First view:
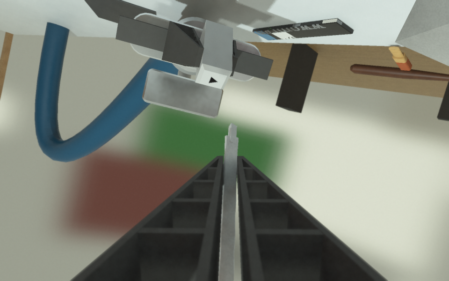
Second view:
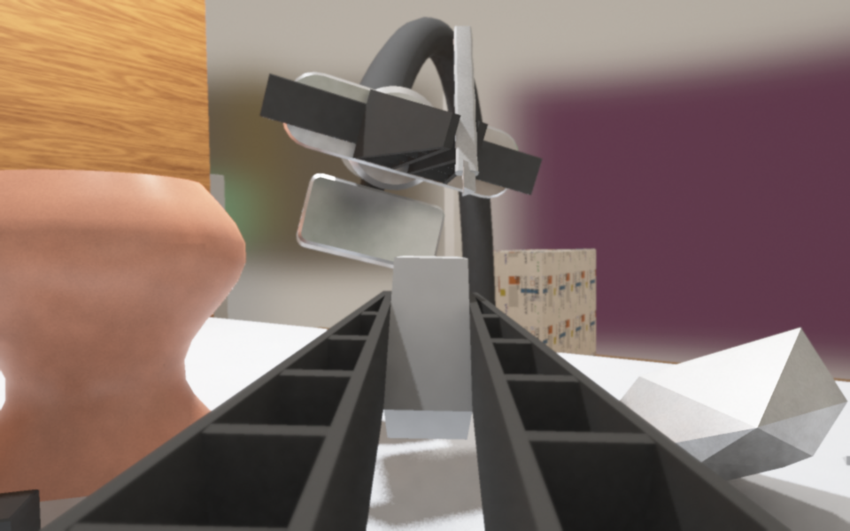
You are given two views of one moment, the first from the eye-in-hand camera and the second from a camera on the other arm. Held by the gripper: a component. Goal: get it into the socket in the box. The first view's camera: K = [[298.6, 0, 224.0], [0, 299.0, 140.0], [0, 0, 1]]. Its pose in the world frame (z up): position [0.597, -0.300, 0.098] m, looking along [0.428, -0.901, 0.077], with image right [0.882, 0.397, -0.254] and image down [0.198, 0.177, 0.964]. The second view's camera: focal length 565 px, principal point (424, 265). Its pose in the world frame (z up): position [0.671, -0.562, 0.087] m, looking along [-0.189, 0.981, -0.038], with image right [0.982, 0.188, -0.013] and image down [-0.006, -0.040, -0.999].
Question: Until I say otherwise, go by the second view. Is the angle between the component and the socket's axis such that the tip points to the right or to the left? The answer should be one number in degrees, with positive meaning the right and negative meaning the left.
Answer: 0

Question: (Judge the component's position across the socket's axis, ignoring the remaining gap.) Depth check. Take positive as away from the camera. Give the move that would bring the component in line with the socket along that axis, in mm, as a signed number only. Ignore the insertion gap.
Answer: -5.5

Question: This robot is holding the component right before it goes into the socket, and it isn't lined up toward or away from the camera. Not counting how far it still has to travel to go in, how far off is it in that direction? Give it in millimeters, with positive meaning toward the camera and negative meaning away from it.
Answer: -5.5 mm

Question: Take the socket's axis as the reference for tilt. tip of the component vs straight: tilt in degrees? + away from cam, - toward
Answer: +4°

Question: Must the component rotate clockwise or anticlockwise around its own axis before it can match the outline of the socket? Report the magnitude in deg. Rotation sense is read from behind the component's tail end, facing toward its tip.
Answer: 0°
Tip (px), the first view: (232, 125)
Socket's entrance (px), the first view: (212, 80)
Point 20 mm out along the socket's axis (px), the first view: (210, 112)
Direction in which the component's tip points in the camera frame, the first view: [0.05, -0.87, 0.48]
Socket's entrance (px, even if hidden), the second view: (430, 268)
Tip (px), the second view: (467, 191)
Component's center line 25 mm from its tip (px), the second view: (465, 122)
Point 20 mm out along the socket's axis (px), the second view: (431, 200)
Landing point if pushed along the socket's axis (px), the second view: (470, 282)
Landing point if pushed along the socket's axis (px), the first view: (233, 78)
